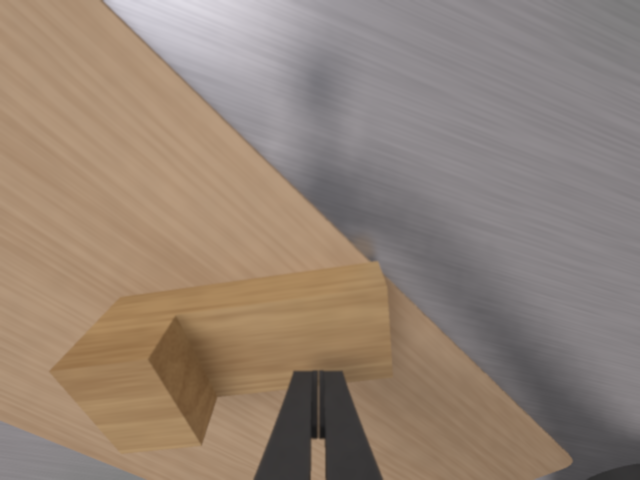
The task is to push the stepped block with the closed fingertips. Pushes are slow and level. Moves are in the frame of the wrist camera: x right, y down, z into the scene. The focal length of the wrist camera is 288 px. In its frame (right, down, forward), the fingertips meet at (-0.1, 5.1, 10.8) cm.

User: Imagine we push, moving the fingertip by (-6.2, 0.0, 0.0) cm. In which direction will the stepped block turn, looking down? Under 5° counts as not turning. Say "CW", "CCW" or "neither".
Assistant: neither
